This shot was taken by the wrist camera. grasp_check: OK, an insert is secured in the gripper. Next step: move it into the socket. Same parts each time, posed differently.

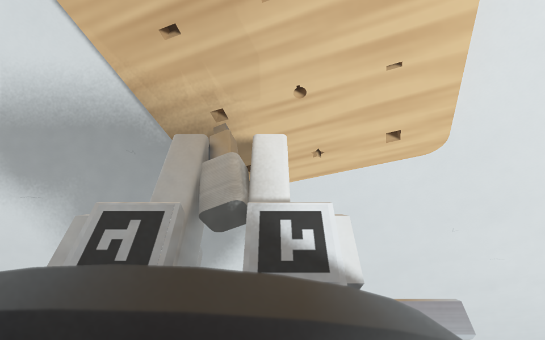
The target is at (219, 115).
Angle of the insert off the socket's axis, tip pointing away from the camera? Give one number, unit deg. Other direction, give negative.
+6.2
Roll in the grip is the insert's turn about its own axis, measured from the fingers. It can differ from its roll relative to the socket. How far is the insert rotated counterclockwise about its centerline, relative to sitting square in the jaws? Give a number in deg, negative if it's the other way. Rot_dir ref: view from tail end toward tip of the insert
+19.4
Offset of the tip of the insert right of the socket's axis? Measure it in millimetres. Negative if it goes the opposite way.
+2
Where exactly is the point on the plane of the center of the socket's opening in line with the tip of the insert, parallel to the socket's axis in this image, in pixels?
(224, 117)
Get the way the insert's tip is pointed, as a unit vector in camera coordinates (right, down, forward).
[-0.17, -0.70, 0.70]

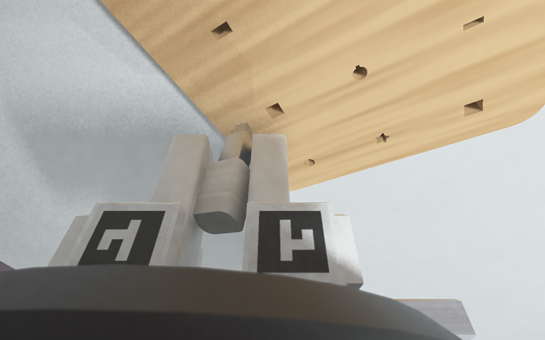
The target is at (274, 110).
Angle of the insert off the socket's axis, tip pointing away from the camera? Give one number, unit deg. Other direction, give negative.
-1.8
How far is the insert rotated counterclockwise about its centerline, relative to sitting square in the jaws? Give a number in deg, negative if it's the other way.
+24.2
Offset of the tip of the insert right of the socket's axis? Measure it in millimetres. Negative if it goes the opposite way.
-9
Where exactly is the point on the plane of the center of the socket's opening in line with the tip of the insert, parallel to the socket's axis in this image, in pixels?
(246, 116)
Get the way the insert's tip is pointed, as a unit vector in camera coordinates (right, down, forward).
[0.13, -0.76, 0.63]
